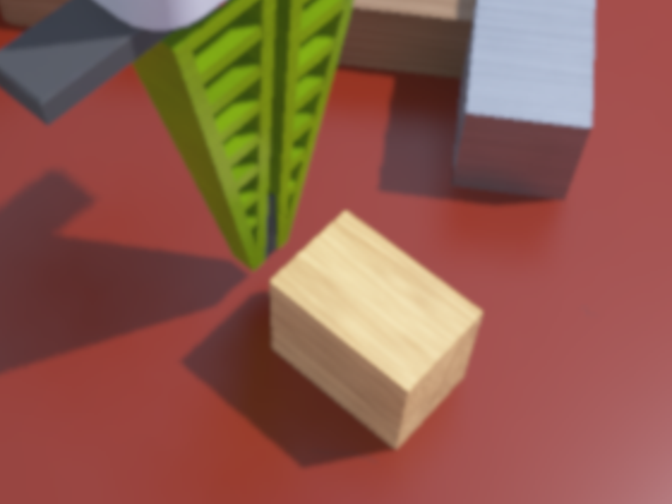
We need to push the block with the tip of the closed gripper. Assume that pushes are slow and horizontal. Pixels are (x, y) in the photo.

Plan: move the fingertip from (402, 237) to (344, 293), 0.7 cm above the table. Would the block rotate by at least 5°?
Yes.
